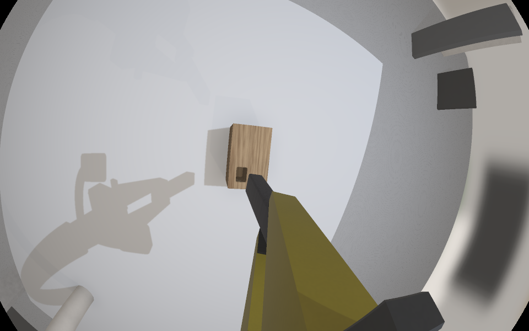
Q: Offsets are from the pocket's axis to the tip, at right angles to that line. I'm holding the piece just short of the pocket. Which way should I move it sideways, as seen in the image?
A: Left.
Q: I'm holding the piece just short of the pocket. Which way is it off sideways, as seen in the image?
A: Right.
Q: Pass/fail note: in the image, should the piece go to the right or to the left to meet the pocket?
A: To the left
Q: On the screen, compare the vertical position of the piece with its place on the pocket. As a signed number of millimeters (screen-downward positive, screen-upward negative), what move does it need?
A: +3.2 mm
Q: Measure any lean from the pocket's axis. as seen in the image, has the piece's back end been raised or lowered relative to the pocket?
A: it's been lowered.
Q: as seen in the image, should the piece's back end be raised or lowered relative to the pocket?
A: it should be raised.
